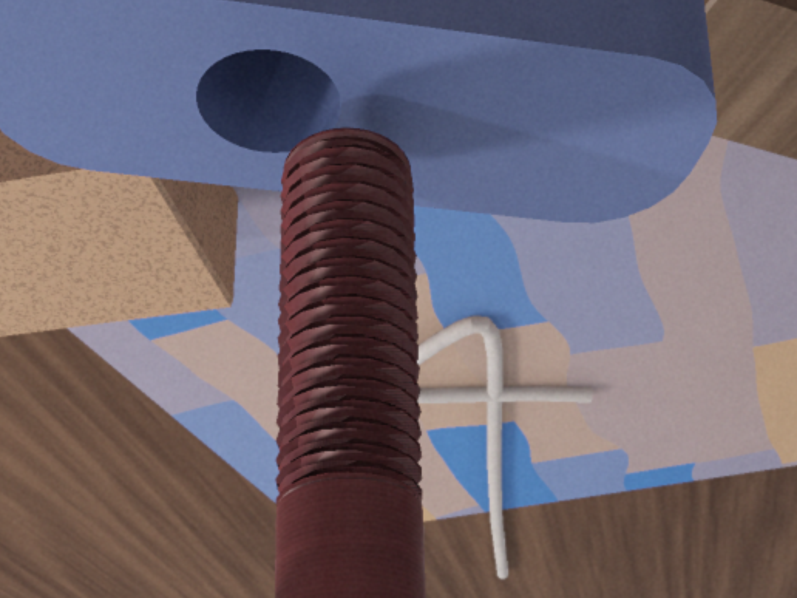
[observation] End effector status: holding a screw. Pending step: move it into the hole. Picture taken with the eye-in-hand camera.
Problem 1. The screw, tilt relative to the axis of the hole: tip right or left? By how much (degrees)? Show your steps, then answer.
Tip at x=347, y=171
50 mm back along its center line: x=349, y=552
If it were straight, that would be at x=342, y=561
The difference has a component of 6.4 px right
At about 9.51 px/mm, that's 6.4 / 9.51 = 0.7 mm
Its back end leans asin(0.7 / 50) = 1° that way, so its tip points left
Answer: Left, 1 degree
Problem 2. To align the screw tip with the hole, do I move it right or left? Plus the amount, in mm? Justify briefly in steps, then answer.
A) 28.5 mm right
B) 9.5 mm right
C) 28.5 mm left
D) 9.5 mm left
Tip at x=347, y=171, hole at x=268, y=103
Gap along the axis ≈ 6.1 mm
Pushed straight in, it lands at x=347, y=130
Its miss has a component of 79.6 px right
Scale that way ≈ 8.36 px/mm
Offset = 79.6 / 8.36 = 9.5 mm
Answer: D
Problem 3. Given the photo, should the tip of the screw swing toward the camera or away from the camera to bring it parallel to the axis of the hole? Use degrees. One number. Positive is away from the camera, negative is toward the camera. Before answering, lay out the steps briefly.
Tip at x=347, y=171
50 mm back along its center line: x=349, y=552
If it were straight, that would be at x=342, y=561
The difference has a component of 8.3 px toward the camera
At about 3.43 px/mm, that's 8.3 / 3.43 = 2.4 mm
Its back end leans asin(2.4 / 50) = 3° that way, so its tip points away from the camera
Answer: -3
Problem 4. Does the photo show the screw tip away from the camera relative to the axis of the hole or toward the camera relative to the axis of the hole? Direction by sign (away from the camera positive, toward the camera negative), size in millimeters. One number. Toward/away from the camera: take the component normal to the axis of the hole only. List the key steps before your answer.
Tip at x=347, y=171, hole at x=268, y=103
Gap along the axis ≈ 6.1 mm
Pushed straight in, it lands at x=347, y=130
Its miss has a component of 22.4 px away from the camera
Scale that way ≈ 5.85 px/mm
Offset = 22.4 / 5.85 = 3.8 mm
Answer: 3.8
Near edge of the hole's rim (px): x=267, y=49
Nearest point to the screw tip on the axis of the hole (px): x=267, y=145
